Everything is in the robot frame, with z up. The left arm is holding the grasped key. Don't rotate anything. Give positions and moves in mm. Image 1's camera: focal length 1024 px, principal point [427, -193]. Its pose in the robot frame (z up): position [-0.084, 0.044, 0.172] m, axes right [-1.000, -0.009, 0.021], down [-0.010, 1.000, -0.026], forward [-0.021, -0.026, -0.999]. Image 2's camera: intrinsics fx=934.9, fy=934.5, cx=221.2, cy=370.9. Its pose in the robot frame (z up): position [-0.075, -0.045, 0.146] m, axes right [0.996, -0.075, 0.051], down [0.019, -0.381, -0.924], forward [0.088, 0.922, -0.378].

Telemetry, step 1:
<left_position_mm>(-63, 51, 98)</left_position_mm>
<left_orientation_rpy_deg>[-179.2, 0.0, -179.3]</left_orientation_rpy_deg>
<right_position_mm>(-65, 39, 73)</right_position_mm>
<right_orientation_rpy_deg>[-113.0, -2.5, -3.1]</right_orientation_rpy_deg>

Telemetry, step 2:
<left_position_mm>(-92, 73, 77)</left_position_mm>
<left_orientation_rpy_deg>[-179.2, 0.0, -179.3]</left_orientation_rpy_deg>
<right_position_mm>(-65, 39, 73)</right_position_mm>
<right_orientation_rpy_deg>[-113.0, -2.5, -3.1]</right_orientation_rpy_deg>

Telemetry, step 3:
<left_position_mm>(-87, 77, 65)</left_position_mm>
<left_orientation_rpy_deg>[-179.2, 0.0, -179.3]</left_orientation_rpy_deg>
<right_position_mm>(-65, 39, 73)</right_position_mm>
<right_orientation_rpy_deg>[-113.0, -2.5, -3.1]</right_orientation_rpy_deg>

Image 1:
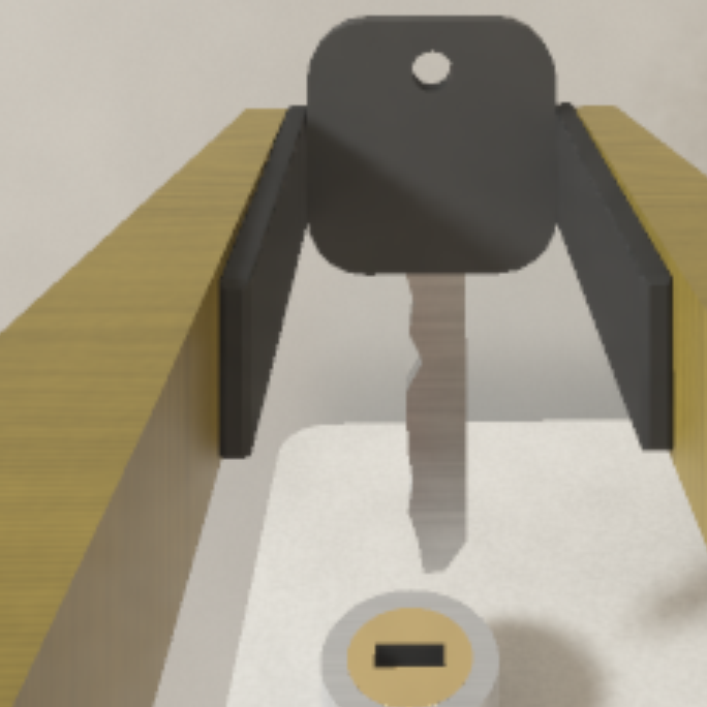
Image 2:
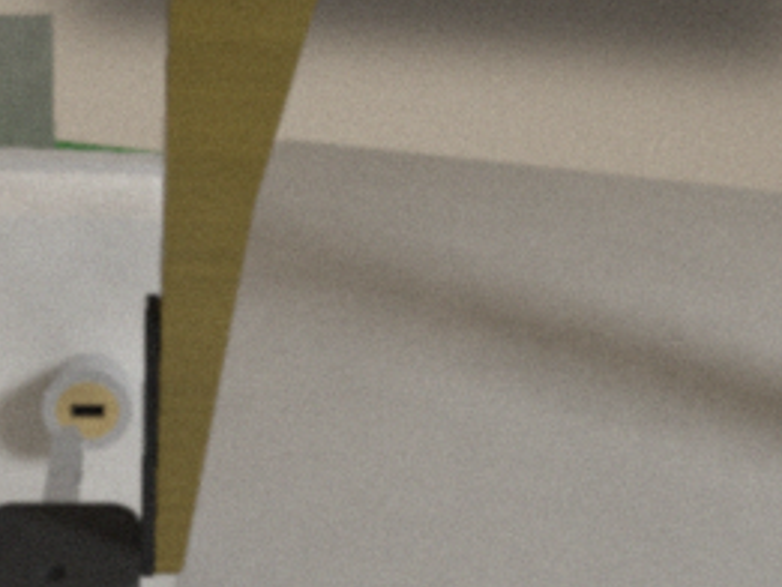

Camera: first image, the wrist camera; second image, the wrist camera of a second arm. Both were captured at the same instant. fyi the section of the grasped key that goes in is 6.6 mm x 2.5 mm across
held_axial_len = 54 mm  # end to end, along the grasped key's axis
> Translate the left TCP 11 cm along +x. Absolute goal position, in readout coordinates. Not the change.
(23, 77, 65)

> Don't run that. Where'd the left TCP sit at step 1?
(-63, 51, 98)

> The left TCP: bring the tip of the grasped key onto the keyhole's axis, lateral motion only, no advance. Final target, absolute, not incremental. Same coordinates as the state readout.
(-85, 77, 65)
